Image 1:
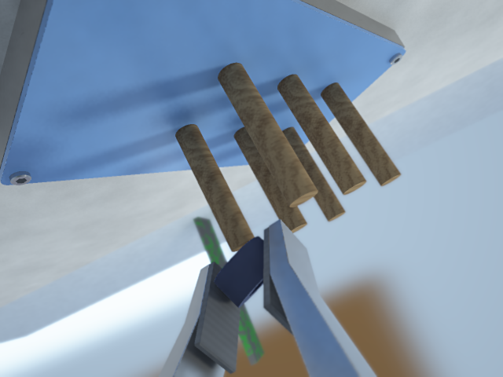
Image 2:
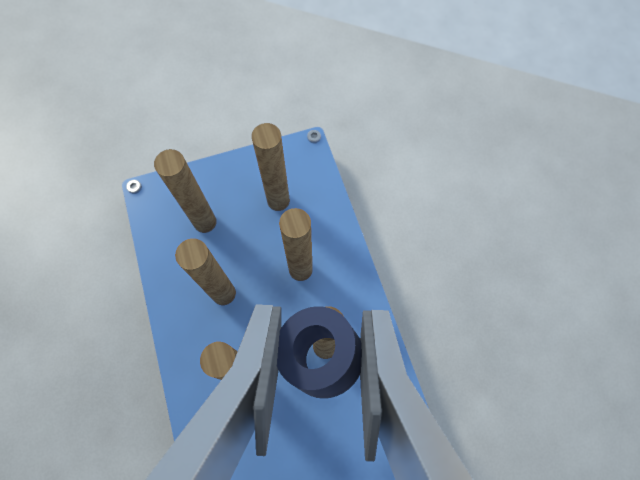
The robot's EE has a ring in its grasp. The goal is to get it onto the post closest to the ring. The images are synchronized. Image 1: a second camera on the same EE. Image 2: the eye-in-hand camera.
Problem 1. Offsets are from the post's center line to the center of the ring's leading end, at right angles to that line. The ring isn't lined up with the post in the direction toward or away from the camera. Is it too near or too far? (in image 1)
Too near
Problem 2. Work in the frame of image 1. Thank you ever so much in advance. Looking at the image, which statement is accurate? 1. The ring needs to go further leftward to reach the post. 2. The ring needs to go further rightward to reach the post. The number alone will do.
2
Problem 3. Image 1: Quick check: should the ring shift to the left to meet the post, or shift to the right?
It should shift to the right.
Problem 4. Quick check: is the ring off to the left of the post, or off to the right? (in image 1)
It's off to the left.
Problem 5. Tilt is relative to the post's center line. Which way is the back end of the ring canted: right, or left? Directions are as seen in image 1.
It's canted right.
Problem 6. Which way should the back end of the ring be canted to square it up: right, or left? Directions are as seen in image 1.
It should be canted left.
